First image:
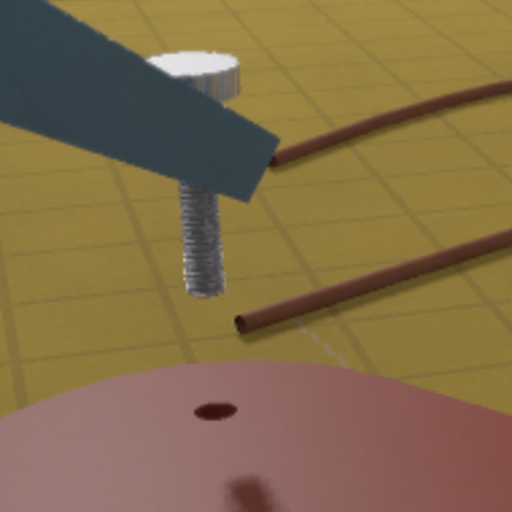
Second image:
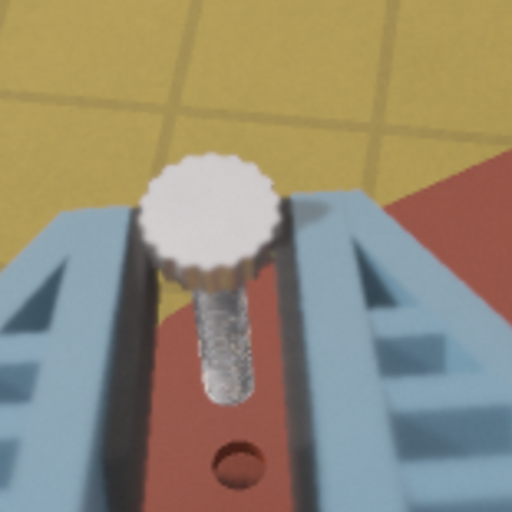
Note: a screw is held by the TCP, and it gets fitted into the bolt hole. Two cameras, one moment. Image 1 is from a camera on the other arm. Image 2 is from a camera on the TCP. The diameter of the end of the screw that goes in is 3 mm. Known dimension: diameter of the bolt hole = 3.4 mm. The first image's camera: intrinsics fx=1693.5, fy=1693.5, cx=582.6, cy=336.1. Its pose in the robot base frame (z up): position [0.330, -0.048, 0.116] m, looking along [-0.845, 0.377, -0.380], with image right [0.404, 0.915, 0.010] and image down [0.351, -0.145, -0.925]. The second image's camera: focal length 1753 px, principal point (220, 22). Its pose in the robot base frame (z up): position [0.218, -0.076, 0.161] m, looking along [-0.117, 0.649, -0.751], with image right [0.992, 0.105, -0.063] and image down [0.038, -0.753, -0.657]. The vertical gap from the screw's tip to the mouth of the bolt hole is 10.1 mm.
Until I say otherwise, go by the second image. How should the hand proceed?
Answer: It's lined up and straight, so push it straight in.
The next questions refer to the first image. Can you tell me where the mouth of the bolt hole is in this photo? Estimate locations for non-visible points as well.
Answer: (215, 411)
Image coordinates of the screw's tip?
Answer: (205, 291)
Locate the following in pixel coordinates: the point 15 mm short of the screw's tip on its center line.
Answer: (191, 99)
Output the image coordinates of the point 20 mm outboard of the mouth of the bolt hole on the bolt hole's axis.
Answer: (196, 167)
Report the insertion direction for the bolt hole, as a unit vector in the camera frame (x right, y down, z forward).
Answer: [-0.01, 0.92, 0.38]
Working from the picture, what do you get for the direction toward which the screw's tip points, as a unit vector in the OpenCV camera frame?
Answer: [-0.01, 0.92, 0.38]
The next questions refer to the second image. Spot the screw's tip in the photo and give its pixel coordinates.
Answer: (229, 384)
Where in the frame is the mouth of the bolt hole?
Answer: (239, 465)
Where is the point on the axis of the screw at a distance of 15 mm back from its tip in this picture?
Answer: (212, 239)
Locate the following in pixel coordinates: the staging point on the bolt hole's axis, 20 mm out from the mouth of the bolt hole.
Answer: (218, 293)
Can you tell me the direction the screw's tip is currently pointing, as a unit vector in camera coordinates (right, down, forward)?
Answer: [0.06, 0.66, 0.75]
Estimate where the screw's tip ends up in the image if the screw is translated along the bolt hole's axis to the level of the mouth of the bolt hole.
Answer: (239, 465)
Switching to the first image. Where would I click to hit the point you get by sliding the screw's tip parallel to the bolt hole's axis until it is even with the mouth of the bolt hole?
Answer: (215, 411)
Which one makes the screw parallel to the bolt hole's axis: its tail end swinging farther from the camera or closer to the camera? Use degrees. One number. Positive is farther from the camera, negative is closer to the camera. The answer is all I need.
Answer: 0
